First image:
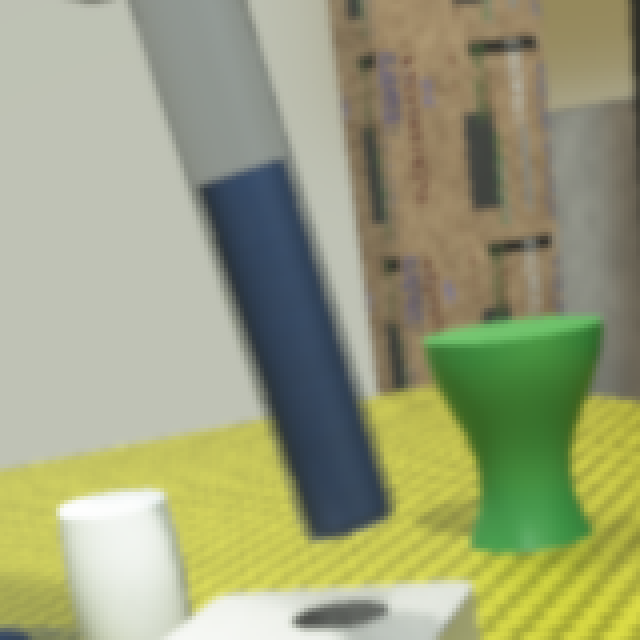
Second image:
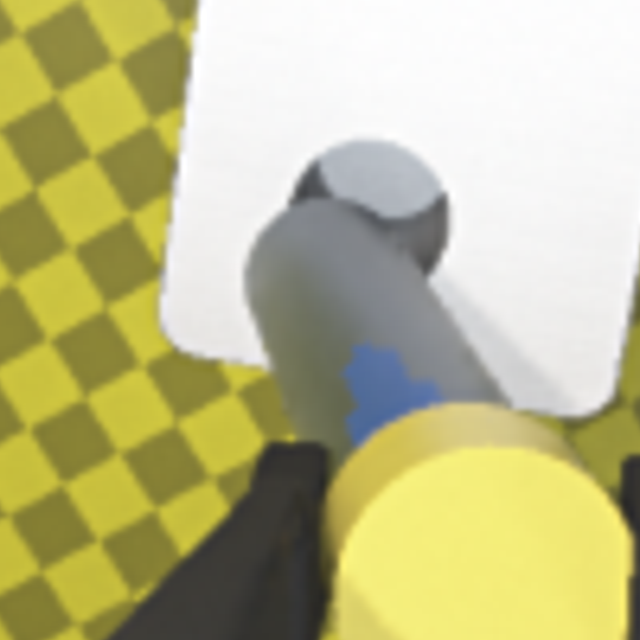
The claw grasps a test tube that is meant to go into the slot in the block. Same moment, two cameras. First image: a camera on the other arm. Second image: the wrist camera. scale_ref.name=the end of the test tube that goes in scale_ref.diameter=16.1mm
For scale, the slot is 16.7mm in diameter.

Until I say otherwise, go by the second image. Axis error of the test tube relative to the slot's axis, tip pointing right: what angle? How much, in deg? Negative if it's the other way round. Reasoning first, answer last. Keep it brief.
Tip at (325, 277)
50 mm back along its center line: (389, 403)
If it were straight, that would be at (286, 410)
The difference has a component of 103.2 px right
At about 12.55 px/mm, that's 103.2 / 12.55 = 8.2 mm
Its rear end leans asin(8.2 / 50) = 9° that way, so its tip points left
So: -9

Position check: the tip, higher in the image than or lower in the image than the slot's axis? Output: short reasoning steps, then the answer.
Tip at (325, 277), slot at (369, 220)
Gap along the axis ≈ 13.9 mm
Pushed straight in, it lands at (334, 249)
Its miss has a component of 28.9 px toward the bottom of the picture
Scale that way ≈ 9.74 px/mm
Offset = 28.9 / 9.74 = 3.0 mm
So: lower

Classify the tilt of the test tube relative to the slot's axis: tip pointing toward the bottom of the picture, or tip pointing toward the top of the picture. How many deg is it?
0°
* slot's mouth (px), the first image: (339, 615)
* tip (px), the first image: (351, 525)
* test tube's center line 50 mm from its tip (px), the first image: (251, 206)
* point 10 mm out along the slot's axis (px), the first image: (330, 555)
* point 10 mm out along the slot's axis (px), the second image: (364, 239)
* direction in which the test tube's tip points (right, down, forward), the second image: [-0.14, -0.30, 0.94]
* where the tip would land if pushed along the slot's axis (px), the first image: (363, 607)
